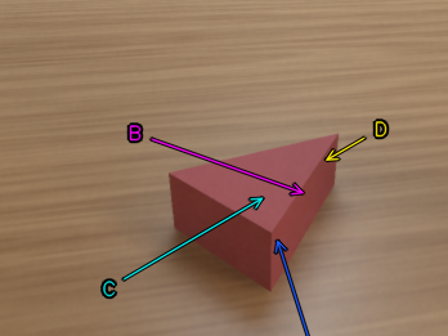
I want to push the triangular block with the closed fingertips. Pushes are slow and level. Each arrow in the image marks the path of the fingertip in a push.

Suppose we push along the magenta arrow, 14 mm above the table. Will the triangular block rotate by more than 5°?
Yes
